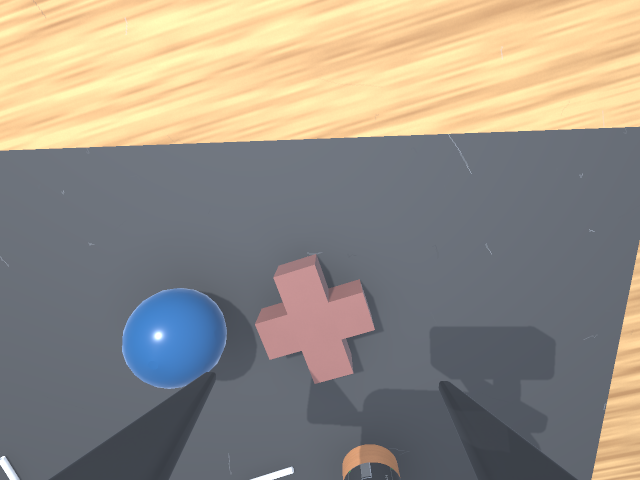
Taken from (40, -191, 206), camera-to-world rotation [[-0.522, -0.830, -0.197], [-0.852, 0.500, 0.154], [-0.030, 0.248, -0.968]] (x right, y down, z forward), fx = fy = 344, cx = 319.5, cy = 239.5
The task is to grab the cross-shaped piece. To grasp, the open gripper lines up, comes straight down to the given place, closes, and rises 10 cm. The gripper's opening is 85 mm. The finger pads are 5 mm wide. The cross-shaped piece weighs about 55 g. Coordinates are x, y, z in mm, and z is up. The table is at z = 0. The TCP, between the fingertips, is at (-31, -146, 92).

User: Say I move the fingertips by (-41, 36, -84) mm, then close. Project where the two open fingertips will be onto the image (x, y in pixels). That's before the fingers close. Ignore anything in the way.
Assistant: (249, 367) and (378, 372)

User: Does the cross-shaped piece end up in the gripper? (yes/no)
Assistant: no
